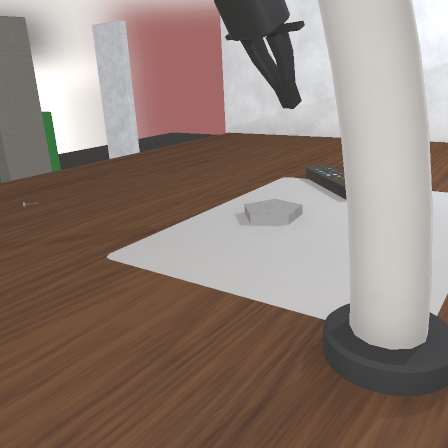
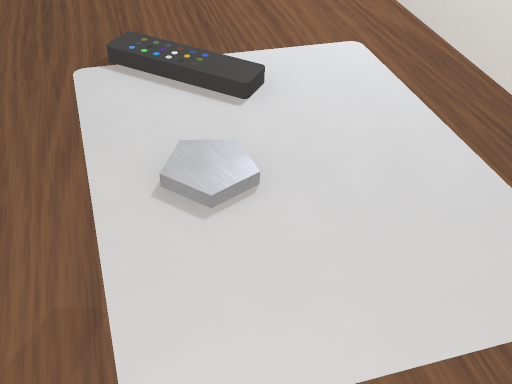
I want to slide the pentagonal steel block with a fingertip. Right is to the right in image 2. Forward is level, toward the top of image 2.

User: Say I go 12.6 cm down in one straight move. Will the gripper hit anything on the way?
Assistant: No
